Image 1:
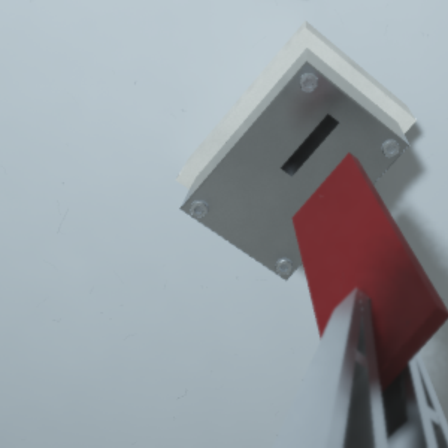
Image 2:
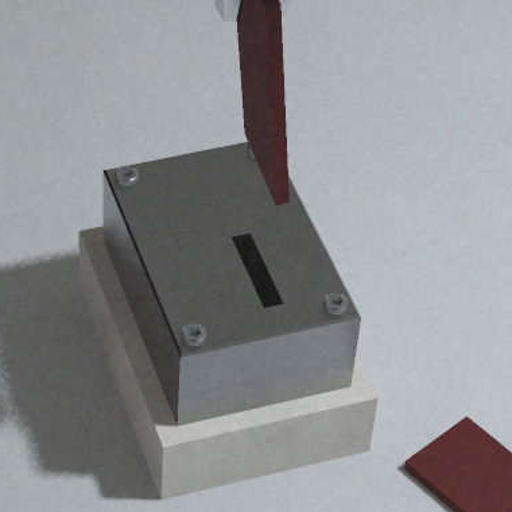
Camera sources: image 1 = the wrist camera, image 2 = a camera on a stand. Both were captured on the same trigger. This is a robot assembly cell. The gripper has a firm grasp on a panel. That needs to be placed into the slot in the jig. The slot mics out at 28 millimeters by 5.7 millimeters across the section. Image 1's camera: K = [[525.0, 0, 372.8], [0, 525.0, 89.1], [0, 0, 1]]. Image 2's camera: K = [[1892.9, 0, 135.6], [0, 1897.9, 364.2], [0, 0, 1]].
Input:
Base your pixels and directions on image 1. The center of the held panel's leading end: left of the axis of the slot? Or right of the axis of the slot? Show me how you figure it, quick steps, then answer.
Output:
Tip at [324, 188], slot at [309, 145]
Gap along the axis ≈ 43.5 mm
Pushed straight in, it lands at [321, 139]
Its miss has a component of 12.0 px right
Scale that way ≈ 2.67 px/mm
Offset = 12.0 / 2.67 = 4.5 mm
Final answer: Right
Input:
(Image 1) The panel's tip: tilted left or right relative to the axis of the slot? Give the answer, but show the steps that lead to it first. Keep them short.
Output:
Tip at [324, 188]
50 mm back along its center line: [366, 294]
If it were straight, that would be at [331, 291]
The difference has a component of 35.2 px right
At about 4.83 px/mm, that's 35.2 / 4.83 = 7.3 mm
Its rear end leans asin(7.3 / 50) = 8° that way, so its tip points left
Final answer: Left
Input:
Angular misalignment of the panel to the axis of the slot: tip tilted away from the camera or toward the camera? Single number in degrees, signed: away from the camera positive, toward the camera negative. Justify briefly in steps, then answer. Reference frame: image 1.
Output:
Tip at [324, 188]
50 mm back along its center line: [366, 294]
If it were straight, that would be at [331, 291]
The difference has a component of 6.9 px away from the camera
At about 4.21 px/mm, that's 6.9 / 4.21 = 1.6 mm
Its rear end leans asin(1.6 / 50) = 2° that way, so its tip points toward the camera
Final answer: -2
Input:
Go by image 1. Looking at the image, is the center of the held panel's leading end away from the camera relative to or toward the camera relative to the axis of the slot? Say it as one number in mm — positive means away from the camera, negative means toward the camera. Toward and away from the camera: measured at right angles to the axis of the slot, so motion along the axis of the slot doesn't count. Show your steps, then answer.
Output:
Image 1: tip at [324, 188], slot at [309, 145]
Image 2: tip at [266, 167], slot at [257, 269]
Let g be the gap along the axis, d the offset away from image 1's camera, and s the offset to the right in image 1
s ≈ 4.5 mm
In image 1 it looks 12.6 mm out along the axis: 0.35 g + 0.94 d - 0.03 s = 12.6
In image 2 it looks 26.3 mm out along the axis: 0.69 g + 0.31 d - 0.65 s = 26.3
Solving: g = 43.6 mm, d = -2.7 mm
Final answer: -2.7
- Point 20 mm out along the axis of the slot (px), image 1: [309, 165]
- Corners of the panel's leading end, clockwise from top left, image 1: [348, 151], [357, 158], [301, 223], [291, 217]
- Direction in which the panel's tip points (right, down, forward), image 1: [-0.26, -0.27, 0.93]
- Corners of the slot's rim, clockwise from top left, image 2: [231, 237], [250, 233], [283, 303], [263, 308]
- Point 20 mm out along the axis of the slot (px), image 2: [261, 218]
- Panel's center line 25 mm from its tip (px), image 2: [262, 102]
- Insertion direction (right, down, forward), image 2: [-0.01, 0.65, 0.76]
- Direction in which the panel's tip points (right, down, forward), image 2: [0.09, 0.56, 0.82]
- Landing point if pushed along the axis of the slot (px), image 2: [256, 283]
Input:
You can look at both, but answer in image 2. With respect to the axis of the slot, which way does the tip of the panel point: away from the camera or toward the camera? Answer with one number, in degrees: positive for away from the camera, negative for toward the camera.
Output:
7
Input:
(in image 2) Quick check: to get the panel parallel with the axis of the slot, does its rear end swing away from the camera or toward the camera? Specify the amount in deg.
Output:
Away, 7°
